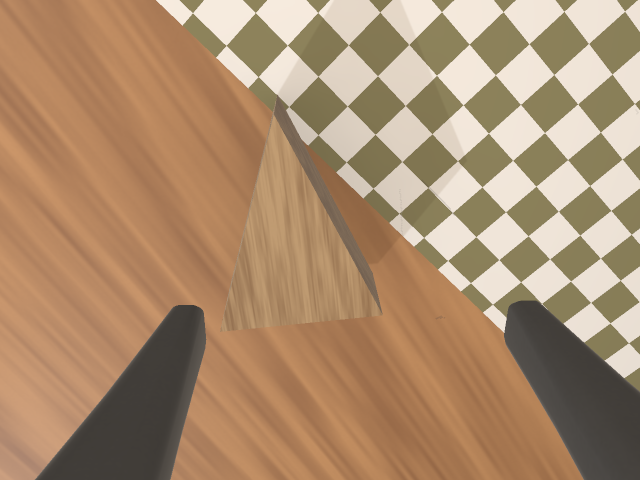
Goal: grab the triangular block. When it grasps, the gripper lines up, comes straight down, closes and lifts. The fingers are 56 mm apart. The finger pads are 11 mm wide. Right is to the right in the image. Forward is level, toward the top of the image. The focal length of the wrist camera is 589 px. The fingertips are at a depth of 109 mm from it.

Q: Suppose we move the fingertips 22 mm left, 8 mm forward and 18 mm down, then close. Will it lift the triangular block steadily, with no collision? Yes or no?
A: No
